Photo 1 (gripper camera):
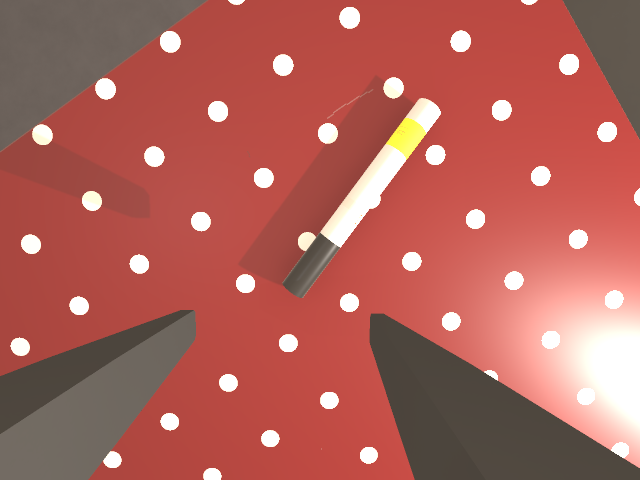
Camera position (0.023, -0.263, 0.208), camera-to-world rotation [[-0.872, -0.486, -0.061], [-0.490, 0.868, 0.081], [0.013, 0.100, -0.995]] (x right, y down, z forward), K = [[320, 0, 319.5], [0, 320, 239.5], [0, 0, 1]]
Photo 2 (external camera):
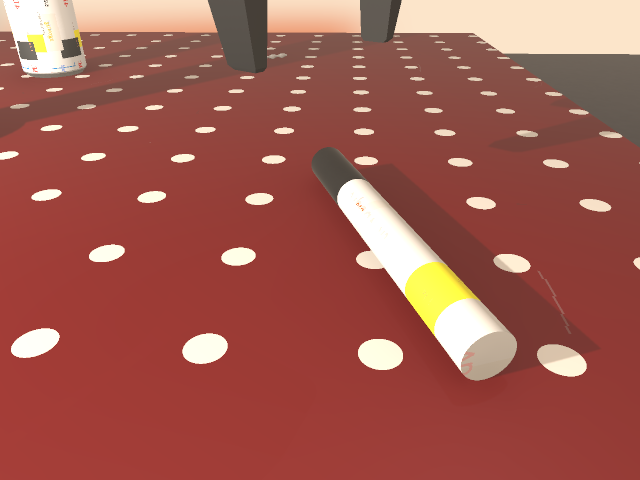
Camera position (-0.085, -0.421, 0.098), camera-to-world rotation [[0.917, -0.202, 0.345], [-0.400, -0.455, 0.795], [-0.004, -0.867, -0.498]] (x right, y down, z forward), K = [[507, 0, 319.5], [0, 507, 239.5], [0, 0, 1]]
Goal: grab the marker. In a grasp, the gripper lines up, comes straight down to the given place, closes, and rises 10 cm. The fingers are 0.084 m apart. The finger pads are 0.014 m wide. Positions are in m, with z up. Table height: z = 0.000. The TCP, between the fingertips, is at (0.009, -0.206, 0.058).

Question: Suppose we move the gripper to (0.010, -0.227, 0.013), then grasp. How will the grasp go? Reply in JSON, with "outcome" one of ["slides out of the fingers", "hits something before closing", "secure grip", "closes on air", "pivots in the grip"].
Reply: {"outcome": "slides out of the fingers"}
